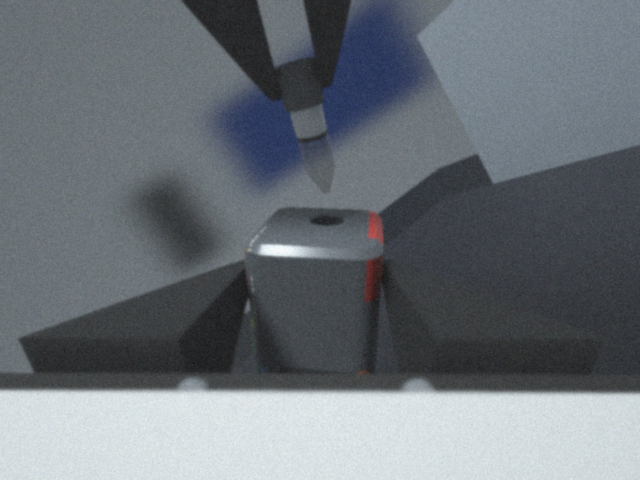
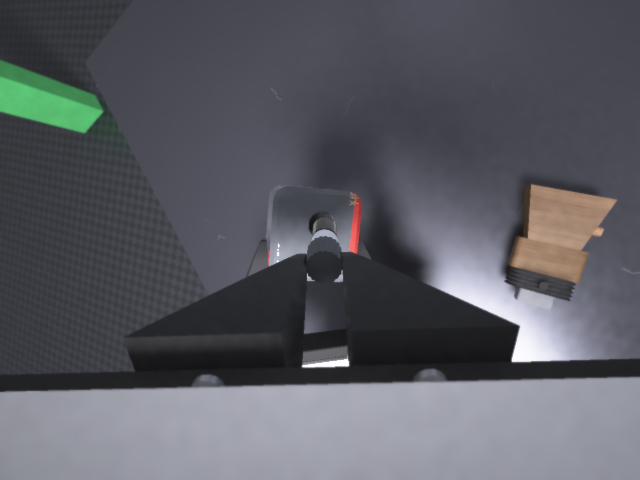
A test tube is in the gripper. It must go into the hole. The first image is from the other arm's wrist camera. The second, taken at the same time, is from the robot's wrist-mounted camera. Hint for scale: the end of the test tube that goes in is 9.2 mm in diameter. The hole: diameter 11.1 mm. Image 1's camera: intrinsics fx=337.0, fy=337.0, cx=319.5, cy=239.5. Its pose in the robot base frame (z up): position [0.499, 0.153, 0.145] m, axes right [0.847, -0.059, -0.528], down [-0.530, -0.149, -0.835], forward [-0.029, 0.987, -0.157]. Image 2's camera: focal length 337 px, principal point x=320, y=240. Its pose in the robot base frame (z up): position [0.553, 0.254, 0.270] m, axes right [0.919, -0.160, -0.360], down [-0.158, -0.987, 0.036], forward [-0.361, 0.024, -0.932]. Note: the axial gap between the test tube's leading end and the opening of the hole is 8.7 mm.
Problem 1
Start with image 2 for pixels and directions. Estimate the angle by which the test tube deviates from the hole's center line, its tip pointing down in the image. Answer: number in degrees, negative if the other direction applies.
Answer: -15
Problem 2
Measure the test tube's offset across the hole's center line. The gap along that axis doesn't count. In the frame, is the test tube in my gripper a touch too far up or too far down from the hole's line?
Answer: up
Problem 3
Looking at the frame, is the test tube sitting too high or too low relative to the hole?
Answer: Too high
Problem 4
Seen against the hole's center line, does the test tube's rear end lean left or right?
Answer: left
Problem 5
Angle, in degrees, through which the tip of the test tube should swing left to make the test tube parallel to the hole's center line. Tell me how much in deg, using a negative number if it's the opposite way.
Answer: 12
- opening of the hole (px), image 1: x=326, y=219
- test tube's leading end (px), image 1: x=326, y=191
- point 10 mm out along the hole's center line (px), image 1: x=326, y=190
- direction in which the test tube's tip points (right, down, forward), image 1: [0.23, 0.79, 0.57]
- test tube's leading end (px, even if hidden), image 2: x=325, y=220
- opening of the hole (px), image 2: x=321, y=225
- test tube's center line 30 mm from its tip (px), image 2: x=324, y=254
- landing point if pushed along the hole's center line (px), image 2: x=320, y=218
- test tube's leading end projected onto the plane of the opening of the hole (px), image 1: x=326, y=217
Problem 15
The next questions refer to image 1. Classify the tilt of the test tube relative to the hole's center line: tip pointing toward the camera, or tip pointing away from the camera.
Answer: away
